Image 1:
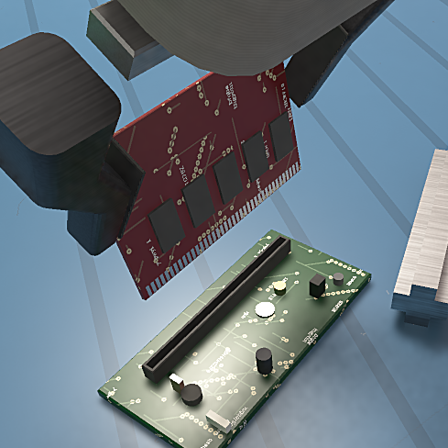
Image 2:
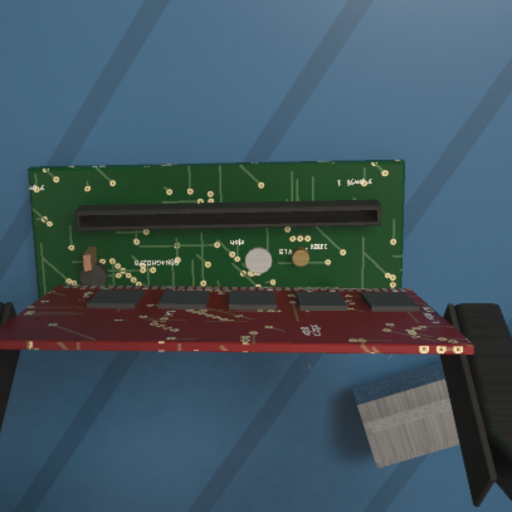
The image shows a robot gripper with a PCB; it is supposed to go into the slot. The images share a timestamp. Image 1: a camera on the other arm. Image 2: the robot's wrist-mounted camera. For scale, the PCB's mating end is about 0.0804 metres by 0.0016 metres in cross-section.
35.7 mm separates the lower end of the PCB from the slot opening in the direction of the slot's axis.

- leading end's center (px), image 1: (229, 228)
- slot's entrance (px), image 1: (222, 296)
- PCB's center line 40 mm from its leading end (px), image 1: (196, 112)
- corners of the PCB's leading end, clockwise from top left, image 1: (146, 295), (294, 171), (298, 172), (150, 297)
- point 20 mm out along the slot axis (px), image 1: (215, 258)
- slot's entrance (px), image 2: (228, 218)
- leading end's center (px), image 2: (233, 289)
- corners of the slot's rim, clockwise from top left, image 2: (79, 215), (376, 210), (376, 221), (80, 227)
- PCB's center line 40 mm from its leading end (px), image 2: (228, 335)
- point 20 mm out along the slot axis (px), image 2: (226, 240)
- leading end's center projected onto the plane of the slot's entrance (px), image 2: (235, 242)
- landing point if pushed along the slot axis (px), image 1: (239, 301)
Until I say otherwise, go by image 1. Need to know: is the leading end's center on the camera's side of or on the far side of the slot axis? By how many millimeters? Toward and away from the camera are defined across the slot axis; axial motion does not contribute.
camera's side, 4 mm
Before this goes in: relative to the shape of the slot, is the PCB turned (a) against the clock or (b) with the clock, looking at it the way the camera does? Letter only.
b
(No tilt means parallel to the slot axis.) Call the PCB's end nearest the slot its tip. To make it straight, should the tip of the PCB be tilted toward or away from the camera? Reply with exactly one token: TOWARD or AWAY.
AWAY
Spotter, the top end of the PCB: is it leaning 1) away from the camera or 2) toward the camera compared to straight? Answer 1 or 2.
1
